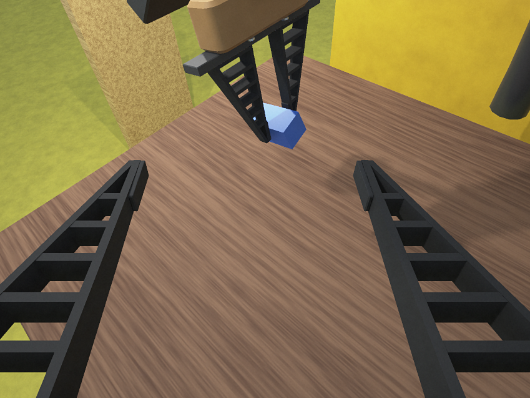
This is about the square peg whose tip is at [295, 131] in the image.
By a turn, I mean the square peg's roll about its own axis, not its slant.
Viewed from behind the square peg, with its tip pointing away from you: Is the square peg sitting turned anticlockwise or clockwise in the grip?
clockwise
